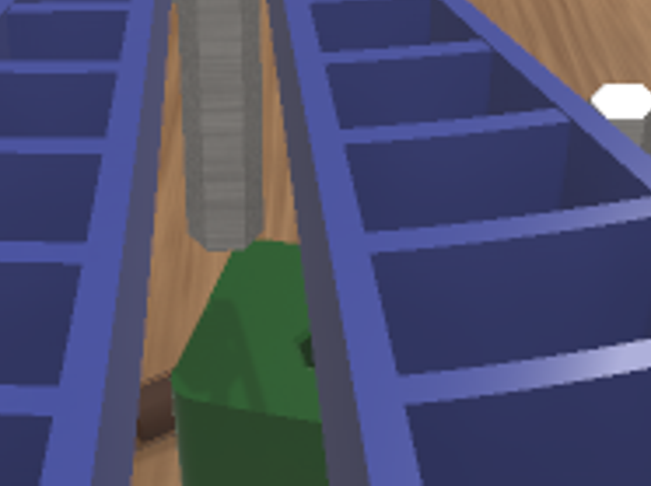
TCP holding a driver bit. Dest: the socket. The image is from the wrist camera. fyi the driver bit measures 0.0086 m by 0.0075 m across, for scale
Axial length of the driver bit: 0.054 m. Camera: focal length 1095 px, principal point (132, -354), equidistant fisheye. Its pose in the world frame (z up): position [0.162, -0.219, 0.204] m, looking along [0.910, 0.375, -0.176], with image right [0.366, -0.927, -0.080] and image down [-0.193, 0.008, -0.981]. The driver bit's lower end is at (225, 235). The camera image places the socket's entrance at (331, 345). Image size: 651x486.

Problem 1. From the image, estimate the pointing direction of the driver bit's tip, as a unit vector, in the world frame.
[-0.12, -0.02, -0.99]
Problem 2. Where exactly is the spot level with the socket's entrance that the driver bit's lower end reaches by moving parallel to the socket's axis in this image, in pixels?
(232, 383)
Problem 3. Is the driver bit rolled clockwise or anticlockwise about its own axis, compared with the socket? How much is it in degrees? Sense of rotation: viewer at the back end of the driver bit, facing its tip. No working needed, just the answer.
18° anticlockwise
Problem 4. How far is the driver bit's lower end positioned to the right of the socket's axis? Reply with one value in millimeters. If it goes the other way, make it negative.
-12.6
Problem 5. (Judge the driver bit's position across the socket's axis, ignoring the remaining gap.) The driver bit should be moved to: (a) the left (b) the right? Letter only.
b
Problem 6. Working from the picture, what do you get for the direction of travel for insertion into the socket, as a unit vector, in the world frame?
[0.00, 0.00, -1.00]
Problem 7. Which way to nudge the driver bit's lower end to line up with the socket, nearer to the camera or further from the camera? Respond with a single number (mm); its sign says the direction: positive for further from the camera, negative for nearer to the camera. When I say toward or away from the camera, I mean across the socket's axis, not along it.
6.4
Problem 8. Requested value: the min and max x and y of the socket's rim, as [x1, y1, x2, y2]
[299, 324, 363, 367]
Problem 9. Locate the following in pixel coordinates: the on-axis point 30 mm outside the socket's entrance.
(334, 175)
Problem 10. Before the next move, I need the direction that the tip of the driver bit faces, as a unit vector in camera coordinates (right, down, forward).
[0.05, 1.00, 0.06]
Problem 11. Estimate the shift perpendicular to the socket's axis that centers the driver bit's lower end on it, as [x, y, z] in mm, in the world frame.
[9.6, -10.4, 0.0]
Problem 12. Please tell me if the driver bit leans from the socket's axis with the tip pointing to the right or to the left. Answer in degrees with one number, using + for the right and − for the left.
-1
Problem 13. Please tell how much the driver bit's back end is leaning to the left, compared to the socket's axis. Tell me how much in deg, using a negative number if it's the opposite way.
-1
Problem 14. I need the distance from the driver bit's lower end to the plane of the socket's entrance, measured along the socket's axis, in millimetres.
26.8
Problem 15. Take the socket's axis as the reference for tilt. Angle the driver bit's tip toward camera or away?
away
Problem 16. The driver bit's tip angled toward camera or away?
toward
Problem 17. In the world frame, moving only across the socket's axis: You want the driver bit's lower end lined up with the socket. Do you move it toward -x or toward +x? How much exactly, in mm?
9.6 mm +x
